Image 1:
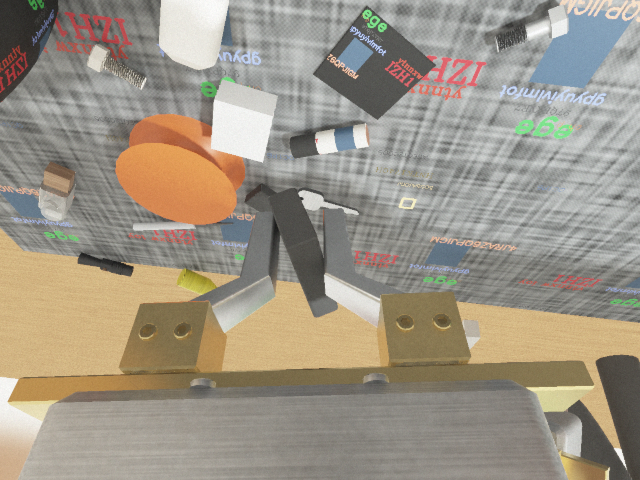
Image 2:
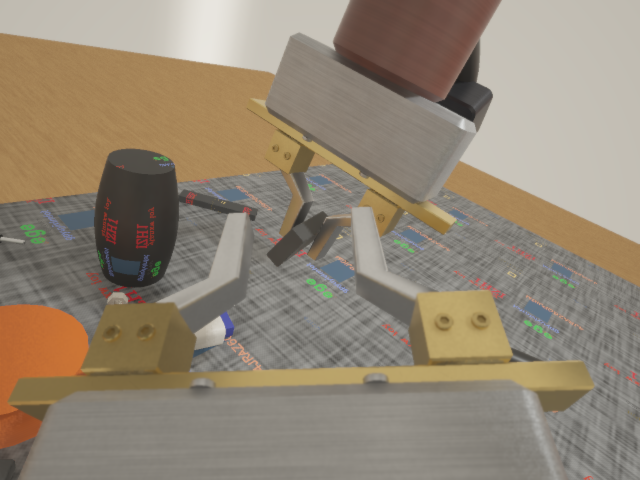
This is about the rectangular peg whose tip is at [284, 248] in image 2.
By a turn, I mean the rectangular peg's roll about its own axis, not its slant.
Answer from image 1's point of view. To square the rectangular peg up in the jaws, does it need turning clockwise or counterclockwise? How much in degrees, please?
clockwise, 18°
